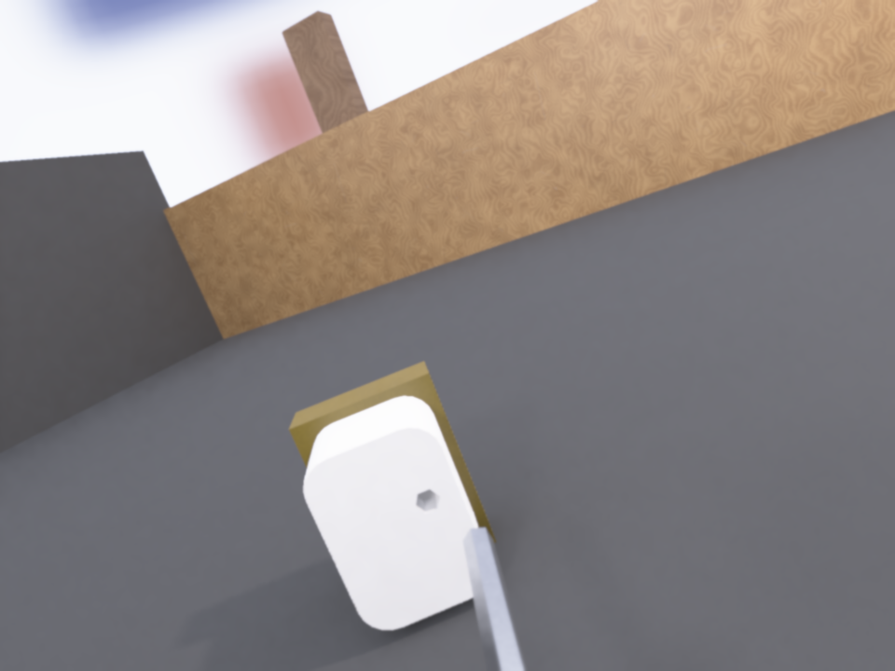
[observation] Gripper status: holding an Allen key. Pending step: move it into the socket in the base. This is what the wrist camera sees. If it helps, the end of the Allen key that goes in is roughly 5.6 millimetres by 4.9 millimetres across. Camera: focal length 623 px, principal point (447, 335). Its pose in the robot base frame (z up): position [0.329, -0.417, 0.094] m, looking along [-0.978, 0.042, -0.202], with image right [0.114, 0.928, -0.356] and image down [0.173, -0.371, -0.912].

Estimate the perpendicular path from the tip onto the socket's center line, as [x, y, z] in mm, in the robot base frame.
[0.0, -8.5, -3.1]

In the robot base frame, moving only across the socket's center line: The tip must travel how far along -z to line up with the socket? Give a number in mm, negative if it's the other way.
+3.1

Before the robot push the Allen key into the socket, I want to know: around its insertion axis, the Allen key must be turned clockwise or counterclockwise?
Counterclockwise

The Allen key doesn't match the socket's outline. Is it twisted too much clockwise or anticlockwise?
clockwise

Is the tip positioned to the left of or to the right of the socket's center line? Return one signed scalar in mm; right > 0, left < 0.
+8.0

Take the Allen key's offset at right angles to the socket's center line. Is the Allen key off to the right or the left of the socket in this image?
The right

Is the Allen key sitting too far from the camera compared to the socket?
No

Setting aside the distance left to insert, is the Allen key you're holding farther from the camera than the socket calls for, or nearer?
Nearer

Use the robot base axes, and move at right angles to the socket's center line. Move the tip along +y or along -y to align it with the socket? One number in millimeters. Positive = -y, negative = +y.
+8.5

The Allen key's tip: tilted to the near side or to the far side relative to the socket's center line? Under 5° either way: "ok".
ok

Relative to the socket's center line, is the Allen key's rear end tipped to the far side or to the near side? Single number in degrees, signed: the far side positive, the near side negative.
0

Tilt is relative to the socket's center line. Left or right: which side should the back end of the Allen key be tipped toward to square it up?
Right

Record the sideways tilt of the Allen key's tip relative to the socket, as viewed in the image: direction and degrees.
Right, 3°

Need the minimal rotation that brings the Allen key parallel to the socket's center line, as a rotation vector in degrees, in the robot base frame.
[0, 0, 3]
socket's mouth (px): (427, 501)
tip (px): (477, 539)
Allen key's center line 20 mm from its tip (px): (493, 605)
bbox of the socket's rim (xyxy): [415, 489, 439, 512]
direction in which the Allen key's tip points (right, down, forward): [-0.07, -0.19, 0.98]
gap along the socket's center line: 29.8 mm
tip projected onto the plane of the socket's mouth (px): (456, 476)
